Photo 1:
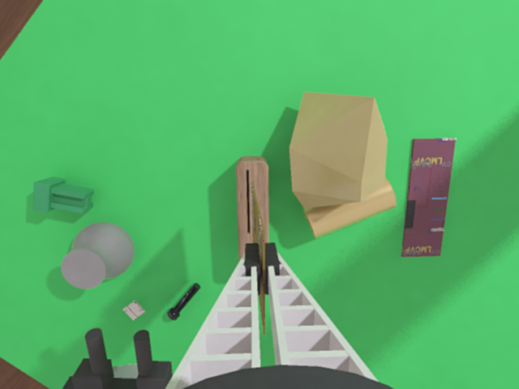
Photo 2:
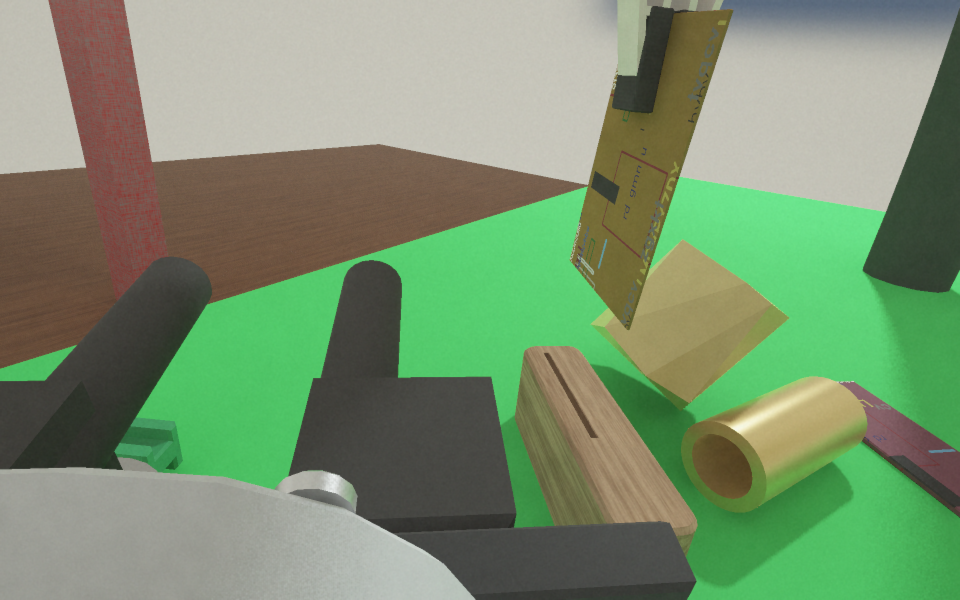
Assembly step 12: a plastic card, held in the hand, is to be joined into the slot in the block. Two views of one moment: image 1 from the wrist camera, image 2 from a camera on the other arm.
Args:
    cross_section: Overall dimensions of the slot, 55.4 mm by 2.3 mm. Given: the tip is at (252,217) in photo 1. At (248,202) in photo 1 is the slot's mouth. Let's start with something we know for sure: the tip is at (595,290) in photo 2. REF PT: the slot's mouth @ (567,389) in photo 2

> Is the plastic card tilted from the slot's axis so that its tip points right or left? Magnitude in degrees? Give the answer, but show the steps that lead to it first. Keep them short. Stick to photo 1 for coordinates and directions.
Tip at (252,217)
50 mm back along its center line: (258,249)
If it were straight, that would be at (253,245)
The difference has a component of 4.7 px right
At about 1.79 px/mm, that's 4.7 / 1.79 = 2.6 mm
Its rear end leans asin(2.6 / 50) = 3° that way, so its tip points left
So: Left, 3 degrees

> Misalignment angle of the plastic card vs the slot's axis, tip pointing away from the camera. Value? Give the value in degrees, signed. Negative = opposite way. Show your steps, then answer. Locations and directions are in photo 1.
If it were straight, the plastic card would be seen about 18° from end-on
It's seen about 21° from end-on
Its rear end leans 21 - 18 = 3° away from the camera, so its tip points toward the camera
So: -3

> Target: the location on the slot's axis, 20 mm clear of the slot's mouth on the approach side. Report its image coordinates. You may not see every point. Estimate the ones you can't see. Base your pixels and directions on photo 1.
(248,209)

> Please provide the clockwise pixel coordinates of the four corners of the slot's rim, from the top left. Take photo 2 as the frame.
(543,352), (548,352), (597,437), (591,437)

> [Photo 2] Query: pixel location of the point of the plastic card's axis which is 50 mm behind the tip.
(635,146)

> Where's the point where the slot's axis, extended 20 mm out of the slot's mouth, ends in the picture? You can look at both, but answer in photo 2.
(575,344)

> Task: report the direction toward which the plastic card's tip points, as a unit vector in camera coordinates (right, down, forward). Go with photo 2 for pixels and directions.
[-0.14, 0.89, 0.44]

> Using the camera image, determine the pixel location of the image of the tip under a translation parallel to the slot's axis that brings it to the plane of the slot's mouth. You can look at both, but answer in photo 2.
(575,389)

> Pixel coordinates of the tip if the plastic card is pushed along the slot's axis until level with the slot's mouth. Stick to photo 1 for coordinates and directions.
(252,202)
